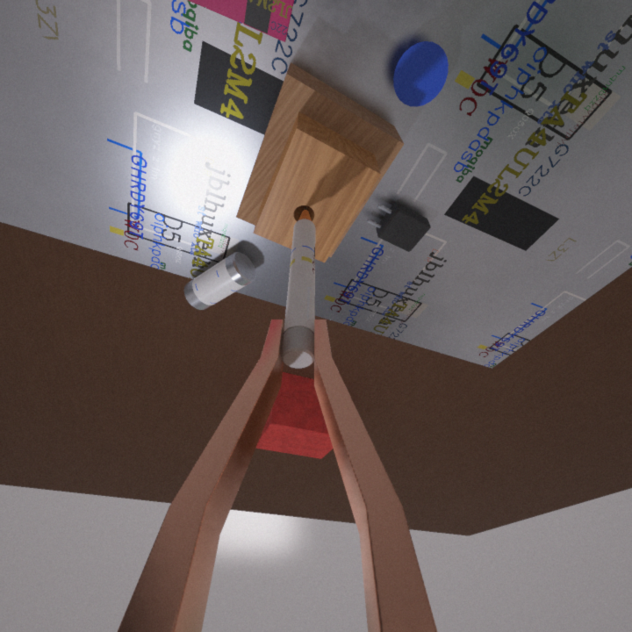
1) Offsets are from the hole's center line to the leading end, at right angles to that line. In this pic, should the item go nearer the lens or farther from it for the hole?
Farther
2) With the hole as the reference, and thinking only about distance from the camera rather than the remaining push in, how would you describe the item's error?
Closer to the camera than the target
